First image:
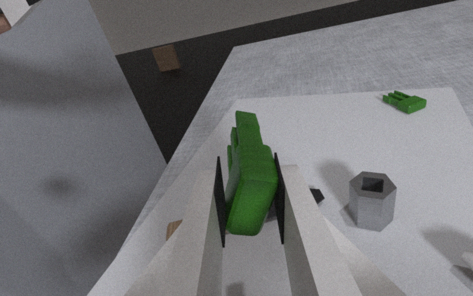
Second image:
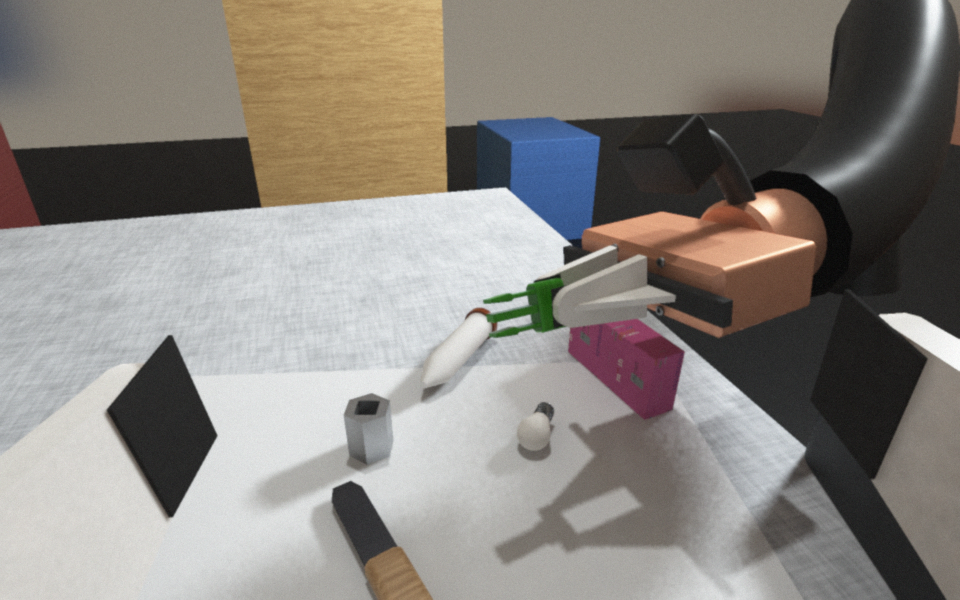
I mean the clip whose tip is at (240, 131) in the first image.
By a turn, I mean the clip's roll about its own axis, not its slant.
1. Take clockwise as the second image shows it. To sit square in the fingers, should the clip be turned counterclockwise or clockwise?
clockwise
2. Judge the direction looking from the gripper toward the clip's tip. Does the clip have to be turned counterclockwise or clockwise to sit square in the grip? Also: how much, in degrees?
17° counterclockwise
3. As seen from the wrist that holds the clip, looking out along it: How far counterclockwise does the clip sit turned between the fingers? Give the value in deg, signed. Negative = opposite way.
-17
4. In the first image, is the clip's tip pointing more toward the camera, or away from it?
away
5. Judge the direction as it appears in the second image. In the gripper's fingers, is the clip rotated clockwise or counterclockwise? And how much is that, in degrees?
17° counterclockwise
